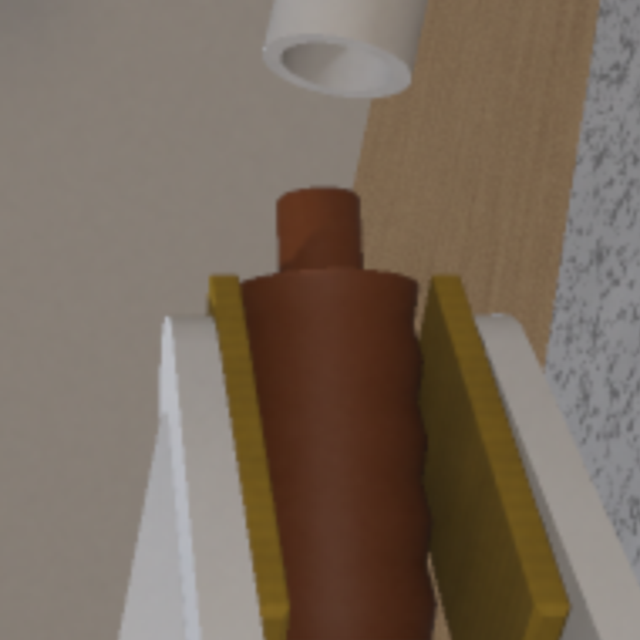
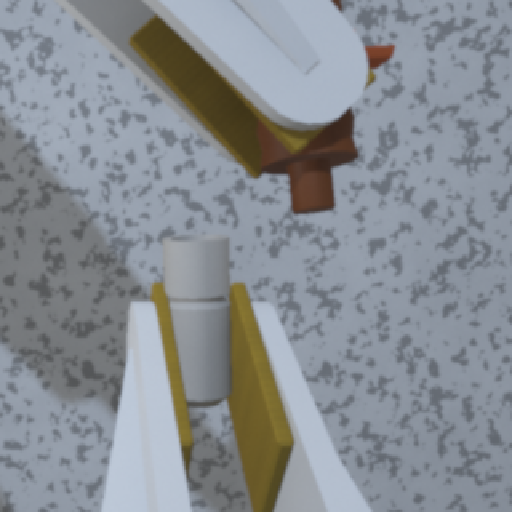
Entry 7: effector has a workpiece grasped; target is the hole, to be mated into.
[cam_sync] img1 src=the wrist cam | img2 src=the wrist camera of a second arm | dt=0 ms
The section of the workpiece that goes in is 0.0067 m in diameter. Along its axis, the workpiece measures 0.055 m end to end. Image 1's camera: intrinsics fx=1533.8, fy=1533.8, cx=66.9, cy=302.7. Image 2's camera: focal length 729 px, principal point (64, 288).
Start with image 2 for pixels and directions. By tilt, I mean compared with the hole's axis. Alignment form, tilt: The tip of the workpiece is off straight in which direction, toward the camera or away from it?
The tip is off straight by 13° toward the camera.
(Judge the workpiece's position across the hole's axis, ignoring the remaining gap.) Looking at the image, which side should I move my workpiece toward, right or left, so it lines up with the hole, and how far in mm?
Left, 18.1 mm
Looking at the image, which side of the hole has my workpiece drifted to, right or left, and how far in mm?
Right, 18.1 mm
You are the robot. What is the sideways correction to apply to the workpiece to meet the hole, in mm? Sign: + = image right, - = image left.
-18.1 mm
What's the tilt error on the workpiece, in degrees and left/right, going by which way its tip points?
5° right
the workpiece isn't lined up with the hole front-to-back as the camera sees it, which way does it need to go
forward, toward the camera
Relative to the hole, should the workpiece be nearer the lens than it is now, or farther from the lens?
Nearer
